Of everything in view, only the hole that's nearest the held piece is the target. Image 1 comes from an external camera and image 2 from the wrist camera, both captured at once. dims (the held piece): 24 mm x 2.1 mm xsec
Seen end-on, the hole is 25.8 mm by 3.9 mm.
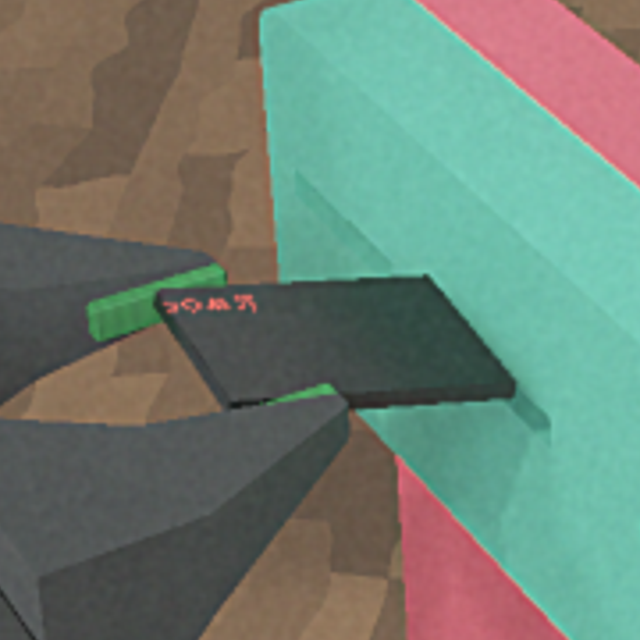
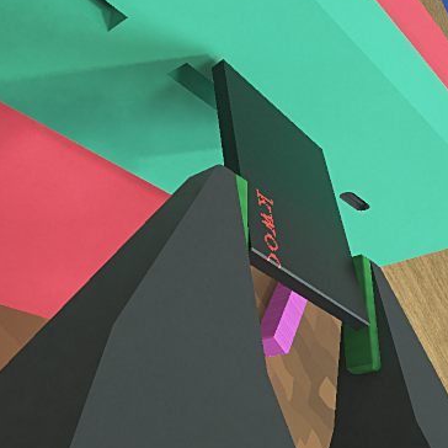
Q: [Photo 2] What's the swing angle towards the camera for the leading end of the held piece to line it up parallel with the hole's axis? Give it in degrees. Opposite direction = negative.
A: 12
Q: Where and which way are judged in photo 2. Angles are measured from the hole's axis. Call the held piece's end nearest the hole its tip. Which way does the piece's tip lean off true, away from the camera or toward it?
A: Away
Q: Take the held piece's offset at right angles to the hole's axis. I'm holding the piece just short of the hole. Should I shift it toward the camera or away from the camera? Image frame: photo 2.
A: I should shift it away from the camera.
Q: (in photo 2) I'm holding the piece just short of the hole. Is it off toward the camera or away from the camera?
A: It's off toward the camera.
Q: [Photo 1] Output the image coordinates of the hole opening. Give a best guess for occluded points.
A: [492, 375]
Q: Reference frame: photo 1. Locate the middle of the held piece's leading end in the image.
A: [471, 335]
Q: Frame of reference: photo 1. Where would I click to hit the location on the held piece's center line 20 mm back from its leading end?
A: [298, 345]
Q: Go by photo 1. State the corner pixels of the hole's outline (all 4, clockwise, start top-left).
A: [436, 306], [550, 418], [551, 448], [437, 335]
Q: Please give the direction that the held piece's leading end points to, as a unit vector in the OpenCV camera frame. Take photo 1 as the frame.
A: [0.91, -0.06, 0.41]
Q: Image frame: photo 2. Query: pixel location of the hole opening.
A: [235, 112]
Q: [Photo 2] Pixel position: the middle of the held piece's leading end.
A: [271, 110]
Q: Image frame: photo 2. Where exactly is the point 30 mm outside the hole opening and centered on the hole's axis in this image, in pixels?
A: [234, 295]
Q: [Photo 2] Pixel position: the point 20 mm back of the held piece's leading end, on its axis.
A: [293, 214]
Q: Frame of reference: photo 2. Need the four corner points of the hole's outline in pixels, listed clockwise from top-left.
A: [166, 74], [186, 62], [293, 144], [274, 152]
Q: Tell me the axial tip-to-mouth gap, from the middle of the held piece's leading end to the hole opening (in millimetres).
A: 3
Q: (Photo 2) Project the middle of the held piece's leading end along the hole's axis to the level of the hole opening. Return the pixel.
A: [270, 97]
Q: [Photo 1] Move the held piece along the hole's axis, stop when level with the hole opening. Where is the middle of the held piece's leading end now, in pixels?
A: [492, 328]
